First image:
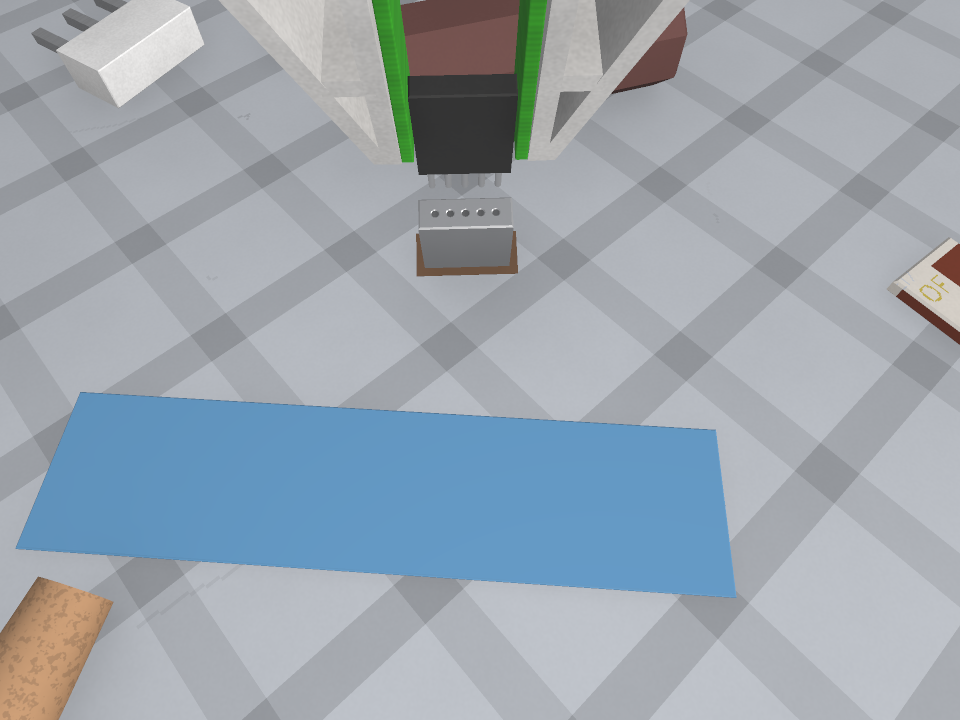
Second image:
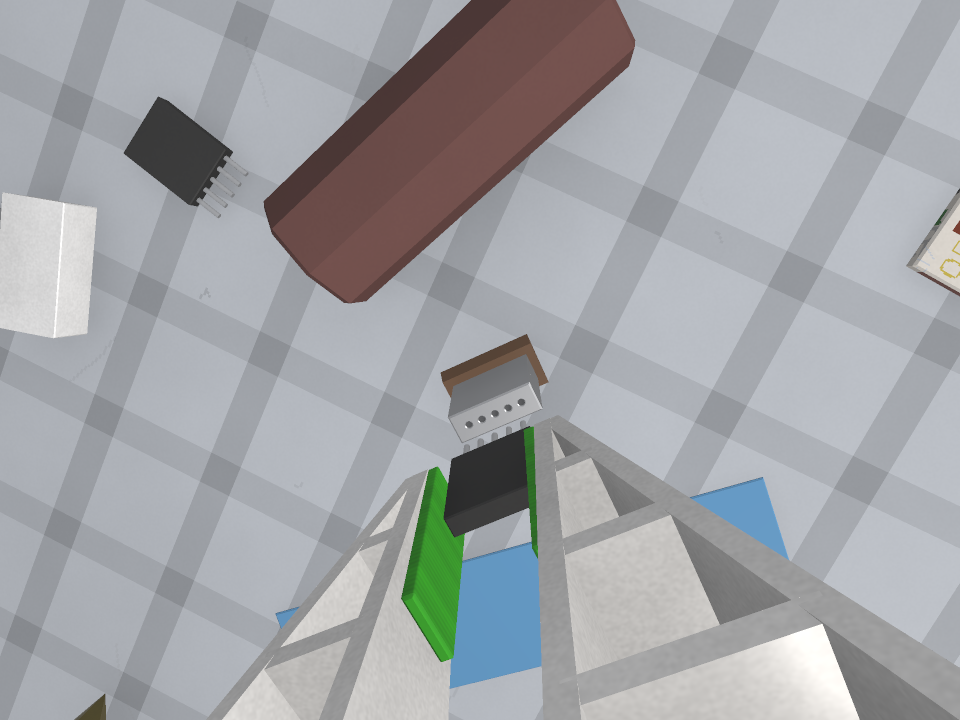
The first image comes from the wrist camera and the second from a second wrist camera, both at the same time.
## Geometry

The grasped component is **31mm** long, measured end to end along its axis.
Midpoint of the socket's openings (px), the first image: (465, 212)
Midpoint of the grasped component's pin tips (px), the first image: (465, 184)
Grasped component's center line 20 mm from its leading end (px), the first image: (463, 126)
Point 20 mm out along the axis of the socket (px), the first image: (464, 162)
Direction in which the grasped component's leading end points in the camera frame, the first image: [-0.01, 0.29, 0.96]
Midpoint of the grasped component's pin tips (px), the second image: (494, 435)
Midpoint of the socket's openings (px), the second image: (494, 413)
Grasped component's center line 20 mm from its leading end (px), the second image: (494, 479)
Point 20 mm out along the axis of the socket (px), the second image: (494, 452)
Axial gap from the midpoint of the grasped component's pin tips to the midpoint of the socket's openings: 12 mm
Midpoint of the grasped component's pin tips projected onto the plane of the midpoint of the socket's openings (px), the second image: (495, 413)
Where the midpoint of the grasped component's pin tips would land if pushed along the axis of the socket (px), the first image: (465, 212)

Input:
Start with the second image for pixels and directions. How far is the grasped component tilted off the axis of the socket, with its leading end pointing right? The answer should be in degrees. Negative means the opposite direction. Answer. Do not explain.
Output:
0

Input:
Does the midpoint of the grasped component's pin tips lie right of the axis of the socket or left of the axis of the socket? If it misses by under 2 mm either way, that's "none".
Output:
none

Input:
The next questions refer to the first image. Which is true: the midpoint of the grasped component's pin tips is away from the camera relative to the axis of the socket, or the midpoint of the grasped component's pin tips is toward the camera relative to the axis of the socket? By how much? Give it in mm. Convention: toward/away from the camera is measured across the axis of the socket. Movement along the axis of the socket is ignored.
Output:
0 mm
